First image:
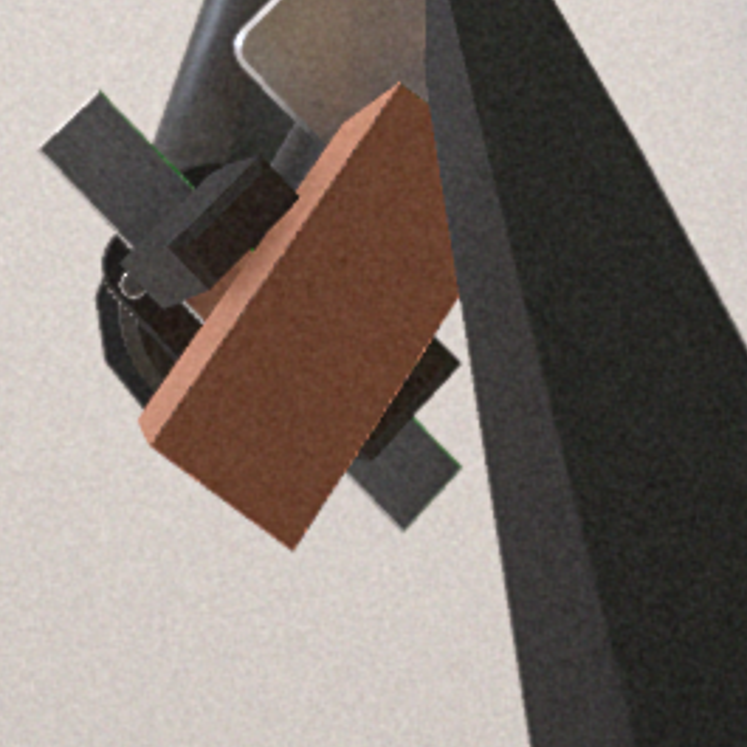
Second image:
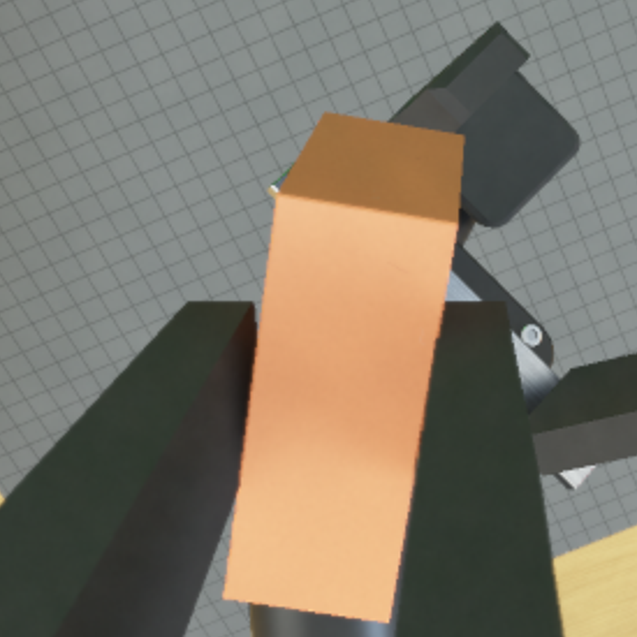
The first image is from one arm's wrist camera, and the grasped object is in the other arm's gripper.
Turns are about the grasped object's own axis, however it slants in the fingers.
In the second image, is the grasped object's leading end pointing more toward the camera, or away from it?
away
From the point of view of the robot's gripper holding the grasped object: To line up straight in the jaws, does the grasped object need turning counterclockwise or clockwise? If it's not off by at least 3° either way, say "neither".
counterclockwise
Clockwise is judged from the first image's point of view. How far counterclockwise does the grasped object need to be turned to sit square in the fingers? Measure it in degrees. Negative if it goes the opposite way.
-10
